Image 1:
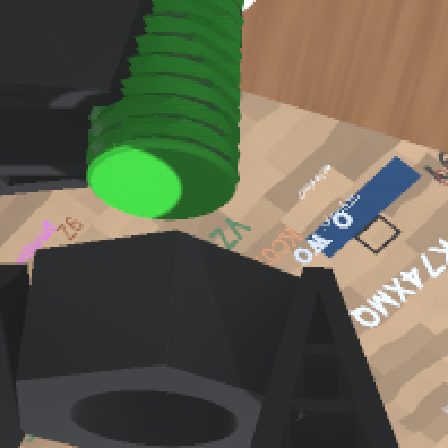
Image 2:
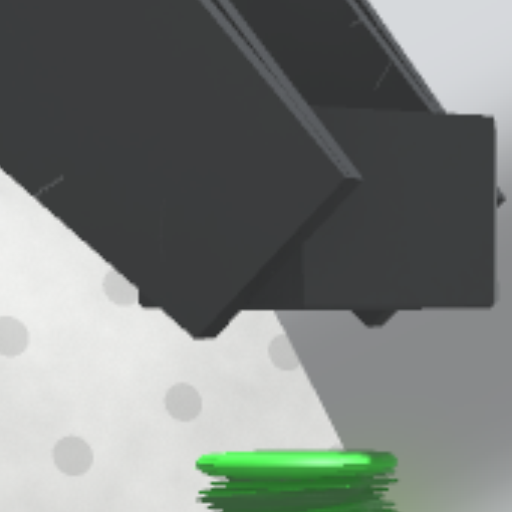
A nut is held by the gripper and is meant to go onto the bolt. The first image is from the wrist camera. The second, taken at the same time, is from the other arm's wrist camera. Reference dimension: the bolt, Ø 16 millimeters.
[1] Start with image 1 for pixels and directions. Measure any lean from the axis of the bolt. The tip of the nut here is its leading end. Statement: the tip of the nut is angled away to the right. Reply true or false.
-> true
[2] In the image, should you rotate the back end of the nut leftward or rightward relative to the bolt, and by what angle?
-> Rightward, 2°
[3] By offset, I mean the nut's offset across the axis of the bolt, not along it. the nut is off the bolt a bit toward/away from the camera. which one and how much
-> away, 2.4 mm
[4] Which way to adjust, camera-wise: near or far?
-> Near.
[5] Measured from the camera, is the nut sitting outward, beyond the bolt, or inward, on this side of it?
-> Outward
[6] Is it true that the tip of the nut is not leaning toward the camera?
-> No
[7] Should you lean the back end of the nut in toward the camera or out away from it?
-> toward
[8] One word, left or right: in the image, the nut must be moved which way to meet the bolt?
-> left
